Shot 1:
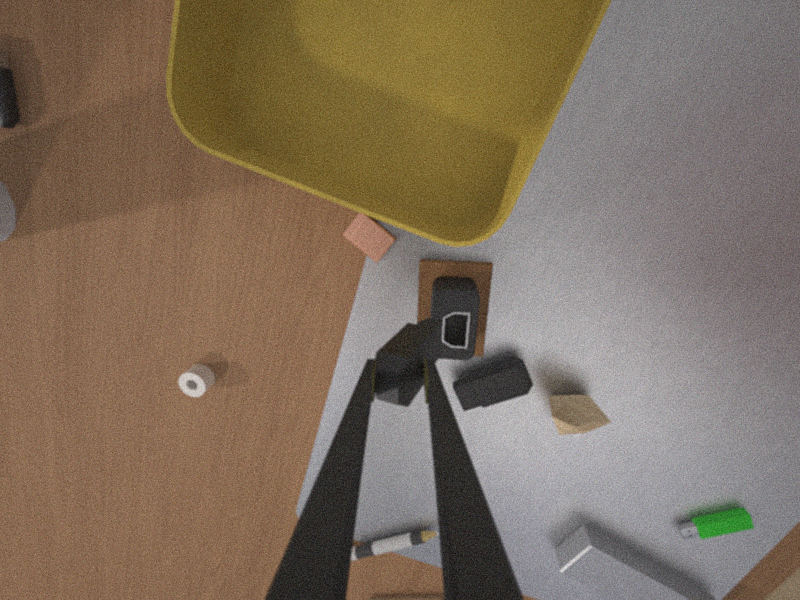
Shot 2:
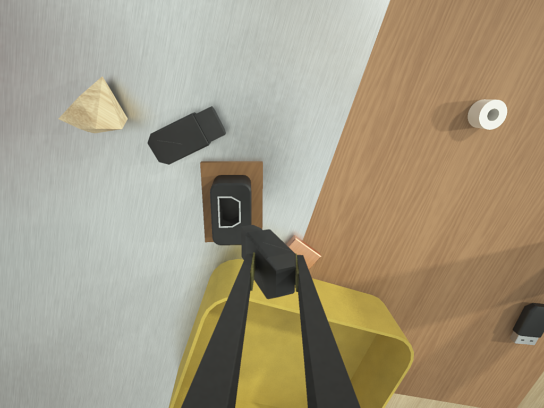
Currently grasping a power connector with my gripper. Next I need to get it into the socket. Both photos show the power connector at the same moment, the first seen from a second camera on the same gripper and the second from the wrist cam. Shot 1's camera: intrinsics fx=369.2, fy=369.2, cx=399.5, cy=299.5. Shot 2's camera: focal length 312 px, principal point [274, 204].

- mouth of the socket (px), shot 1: [455, 330]
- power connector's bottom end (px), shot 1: [430, 335]
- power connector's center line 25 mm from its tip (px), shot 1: [412, 356]
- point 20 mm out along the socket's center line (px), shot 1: [456, 344]
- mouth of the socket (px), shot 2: [229, 212]
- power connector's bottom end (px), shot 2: [251, 240]
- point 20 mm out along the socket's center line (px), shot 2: [227, 223]
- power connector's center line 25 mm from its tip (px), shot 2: [265, 257]
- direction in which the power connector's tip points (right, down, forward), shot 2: [-0.39, -0.30, 0.87]
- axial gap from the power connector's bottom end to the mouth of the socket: 28.5 mm
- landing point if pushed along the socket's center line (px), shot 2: [250, 222]
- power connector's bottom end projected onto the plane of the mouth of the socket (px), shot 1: [431, 316]
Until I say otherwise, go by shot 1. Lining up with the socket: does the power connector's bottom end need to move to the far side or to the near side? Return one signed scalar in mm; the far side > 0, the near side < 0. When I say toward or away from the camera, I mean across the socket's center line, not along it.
9.6
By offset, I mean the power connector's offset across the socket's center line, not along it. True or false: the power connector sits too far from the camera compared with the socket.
False
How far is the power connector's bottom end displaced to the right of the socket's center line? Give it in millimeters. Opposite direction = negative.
-14.6
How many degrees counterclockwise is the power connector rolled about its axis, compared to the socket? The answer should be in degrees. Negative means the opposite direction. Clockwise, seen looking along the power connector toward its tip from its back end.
0
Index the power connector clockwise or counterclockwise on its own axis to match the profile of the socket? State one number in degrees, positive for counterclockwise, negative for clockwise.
0
